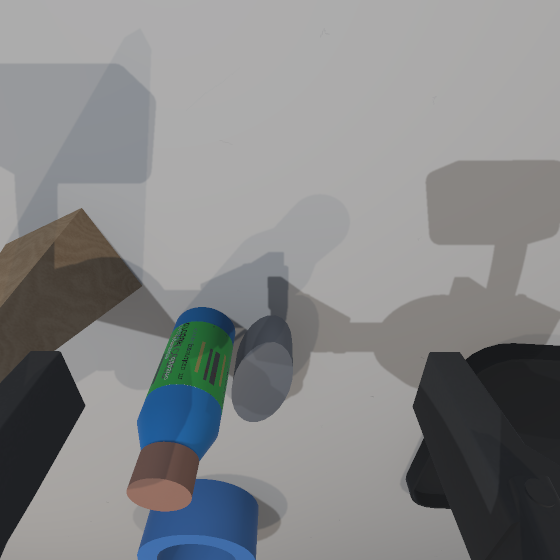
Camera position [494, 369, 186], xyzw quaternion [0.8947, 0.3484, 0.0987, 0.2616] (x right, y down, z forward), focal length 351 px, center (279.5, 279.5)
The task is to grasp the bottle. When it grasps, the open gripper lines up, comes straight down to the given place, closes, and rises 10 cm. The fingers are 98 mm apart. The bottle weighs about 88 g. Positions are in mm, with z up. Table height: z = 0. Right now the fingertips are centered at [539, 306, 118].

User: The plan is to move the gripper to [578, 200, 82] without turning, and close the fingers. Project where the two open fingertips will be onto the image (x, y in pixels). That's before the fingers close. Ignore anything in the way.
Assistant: [88, 462] and [273, 463]

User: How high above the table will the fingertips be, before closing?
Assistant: 82 mm

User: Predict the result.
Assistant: It slips out of the fingers as they lift.
